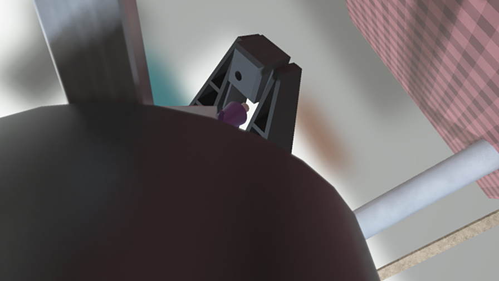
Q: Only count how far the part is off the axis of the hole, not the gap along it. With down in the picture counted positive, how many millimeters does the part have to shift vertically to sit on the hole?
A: -12 mm
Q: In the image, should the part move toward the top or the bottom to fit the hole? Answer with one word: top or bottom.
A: top
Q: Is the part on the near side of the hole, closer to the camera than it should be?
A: Yes
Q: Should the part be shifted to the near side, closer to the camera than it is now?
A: No
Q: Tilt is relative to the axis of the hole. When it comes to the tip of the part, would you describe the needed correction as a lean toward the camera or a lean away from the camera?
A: Toward
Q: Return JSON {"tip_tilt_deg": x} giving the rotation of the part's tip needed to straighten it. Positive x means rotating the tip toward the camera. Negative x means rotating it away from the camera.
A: {"tip_tilt_deg": 14}
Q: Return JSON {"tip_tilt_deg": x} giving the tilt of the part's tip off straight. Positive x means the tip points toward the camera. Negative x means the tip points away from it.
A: {"tip_tilt_deg": -14}
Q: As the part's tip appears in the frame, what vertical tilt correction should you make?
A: Tip tilted down
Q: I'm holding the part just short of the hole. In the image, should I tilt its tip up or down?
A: Down
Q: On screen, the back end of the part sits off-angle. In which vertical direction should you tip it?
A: Up
